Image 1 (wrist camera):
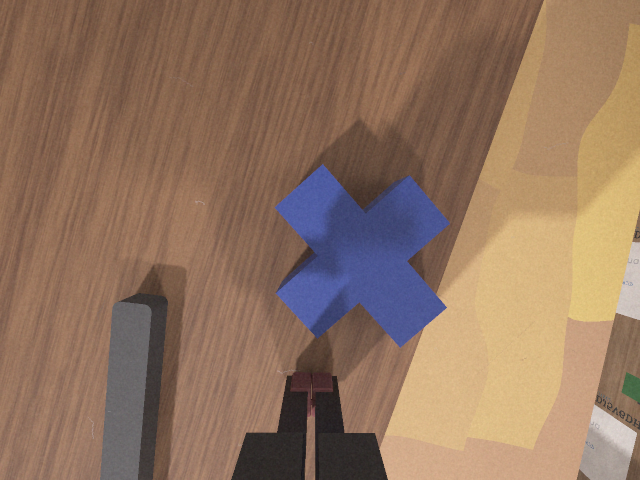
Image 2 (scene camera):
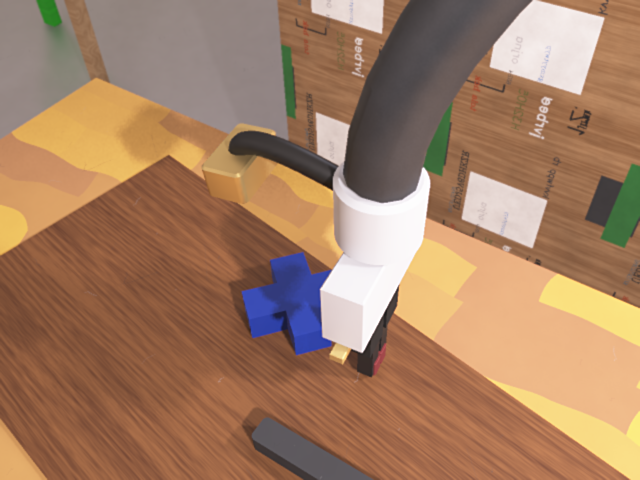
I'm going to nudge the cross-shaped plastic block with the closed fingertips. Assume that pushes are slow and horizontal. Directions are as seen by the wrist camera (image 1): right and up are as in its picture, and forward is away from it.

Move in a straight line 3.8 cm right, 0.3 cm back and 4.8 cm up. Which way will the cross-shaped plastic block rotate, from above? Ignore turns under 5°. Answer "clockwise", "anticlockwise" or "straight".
anticlockwise

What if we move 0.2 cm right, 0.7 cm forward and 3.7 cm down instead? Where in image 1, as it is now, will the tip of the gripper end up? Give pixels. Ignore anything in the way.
(316, 444)

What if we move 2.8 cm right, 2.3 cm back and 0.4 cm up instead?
(374, 403)
